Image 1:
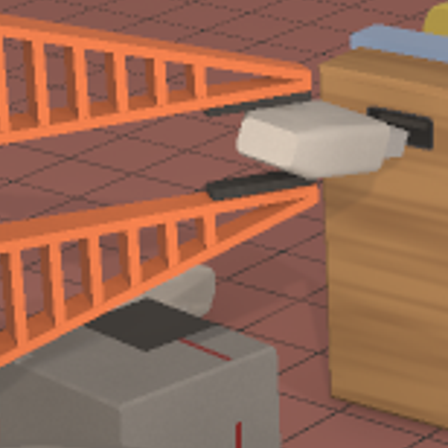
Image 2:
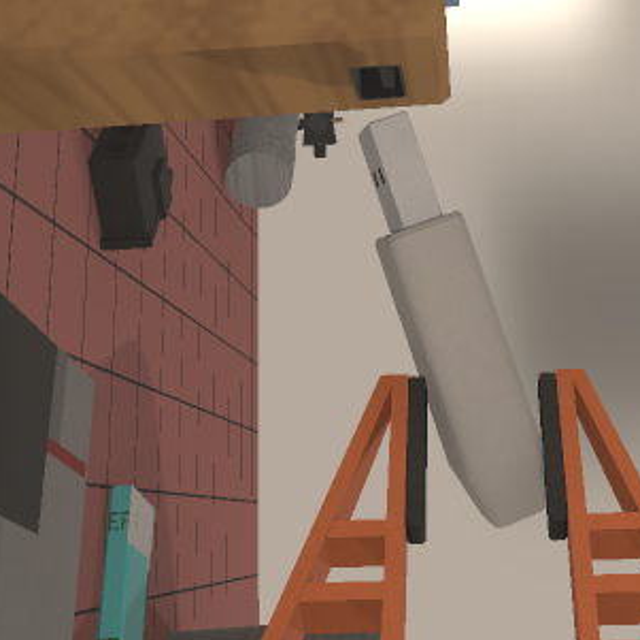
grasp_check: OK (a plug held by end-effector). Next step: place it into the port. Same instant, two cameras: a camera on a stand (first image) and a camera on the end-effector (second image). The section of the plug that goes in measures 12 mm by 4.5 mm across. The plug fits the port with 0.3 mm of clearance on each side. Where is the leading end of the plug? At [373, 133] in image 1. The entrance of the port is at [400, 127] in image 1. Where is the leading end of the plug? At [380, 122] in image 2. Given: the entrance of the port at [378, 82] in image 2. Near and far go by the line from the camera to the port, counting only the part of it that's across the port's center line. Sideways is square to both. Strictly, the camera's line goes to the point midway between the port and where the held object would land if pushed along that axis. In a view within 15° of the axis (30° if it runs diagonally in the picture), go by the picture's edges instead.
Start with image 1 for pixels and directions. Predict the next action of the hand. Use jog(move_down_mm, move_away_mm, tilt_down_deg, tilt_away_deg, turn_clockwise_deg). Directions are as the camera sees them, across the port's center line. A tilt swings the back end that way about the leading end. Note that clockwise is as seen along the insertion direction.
jog(1.1, -1.5, 8, 18, -10)
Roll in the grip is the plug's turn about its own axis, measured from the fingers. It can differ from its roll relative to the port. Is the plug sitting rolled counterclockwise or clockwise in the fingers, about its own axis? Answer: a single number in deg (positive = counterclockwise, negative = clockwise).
-12
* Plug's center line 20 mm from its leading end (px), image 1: [327, 137]
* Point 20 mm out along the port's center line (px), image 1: [332, 160]
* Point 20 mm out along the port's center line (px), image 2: [386, 258]
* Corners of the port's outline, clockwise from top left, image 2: [351, 68], [397, 65], [404, 96], [361, 99]
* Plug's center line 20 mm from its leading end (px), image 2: [439, 295]
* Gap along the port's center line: 5.2 mm
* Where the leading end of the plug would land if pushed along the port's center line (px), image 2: [379, 78]
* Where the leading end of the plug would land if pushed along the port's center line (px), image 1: [391, 125]
